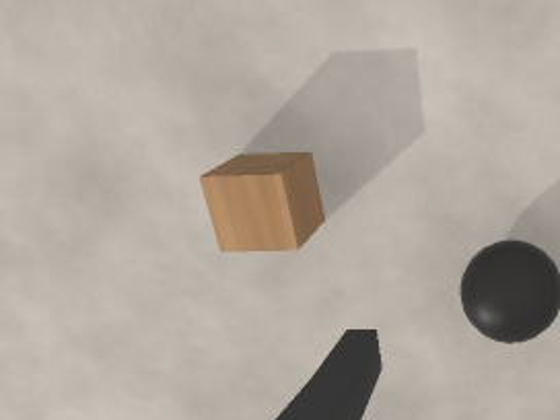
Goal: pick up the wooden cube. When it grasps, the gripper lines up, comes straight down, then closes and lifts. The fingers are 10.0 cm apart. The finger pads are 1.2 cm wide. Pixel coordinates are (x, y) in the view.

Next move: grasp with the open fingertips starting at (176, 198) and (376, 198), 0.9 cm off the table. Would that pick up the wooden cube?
Yes.
